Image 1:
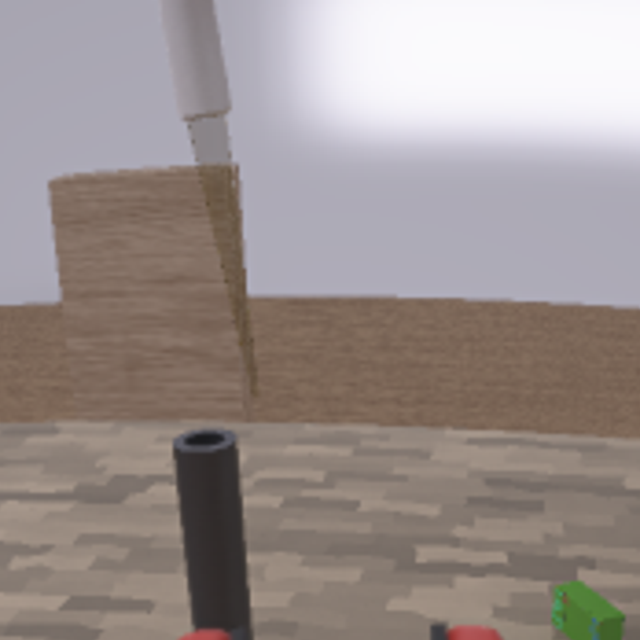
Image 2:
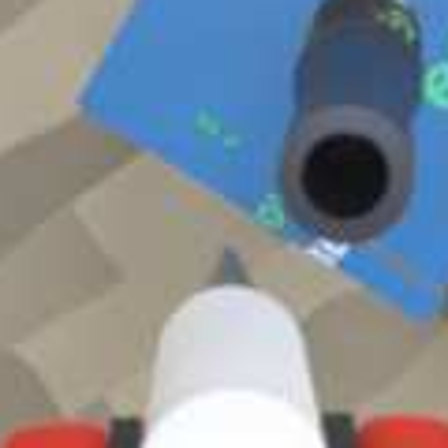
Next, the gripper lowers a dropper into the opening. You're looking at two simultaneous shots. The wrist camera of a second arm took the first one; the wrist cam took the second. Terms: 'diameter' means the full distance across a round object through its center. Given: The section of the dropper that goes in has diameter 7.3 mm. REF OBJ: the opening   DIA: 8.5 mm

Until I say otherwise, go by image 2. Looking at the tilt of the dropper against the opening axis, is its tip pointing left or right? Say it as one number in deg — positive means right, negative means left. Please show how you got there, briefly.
Tip at (228, 254)
50 mm back along its center line: (230, 345)
If it were straight, that would be at (176, 396)
The difference has a component of 54.3 px right
At about 14.27 px/mm, that's 54.3 / 14.27 = 3.8 mm
Its tail end leans asin(3.8 / 50) = 4° that way, so its tip points left
So: -4
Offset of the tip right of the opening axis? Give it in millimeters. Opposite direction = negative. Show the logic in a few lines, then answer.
Tip at (228, 254), opening at (345, 176)
Gap along the axis ≈ 9.9 mm
Pushed straight in, it lands at (236, 233)
Its miss has a component of 108.5 px left
Scale that way ≈ 10.46 px/mm
Offset = 108.5 / 10.46 = 10.4 mm
So: -10.4
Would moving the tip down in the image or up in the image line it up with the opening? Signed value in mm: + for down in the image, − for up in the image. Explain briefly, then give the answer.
Tip at (228, 254), opening at (345, 176)
Gap along the axis ≈ 9.9 mm
Pushed straight in, it lands at (236, 233)
Its miss has a component of 59.3 px down in the image
Scale that way ≈ 10.41 px/mm
Offset = 59.3 / 10.41 = 5.7 mm
So: -5.7
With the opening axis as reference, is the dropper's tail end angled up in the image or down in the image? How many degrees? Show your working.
Tip at (228, 254)
50 mm back along its center line: (230, 345)
If it were straight, that would be at (176, 396)
The difference has a component of 51.7 px up in the image
At about 13.9 px/mm, that's 51.7 / 13.9 = 3.7 mm
Its tail end leans asin(3.7 / 50) = 4° that way, so its tip points down in the image
So: Up, 4 deg
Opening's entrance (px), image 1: (204, 439)
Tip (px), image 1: (256, 395)
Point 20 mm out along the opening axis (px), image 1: (196, 344)
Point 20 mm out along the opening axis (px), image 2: (340, 214)
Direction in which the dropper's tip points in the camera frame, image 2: [0.00, -0.25, 0.97]
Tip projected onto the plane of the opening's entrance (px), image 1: (259, 443)
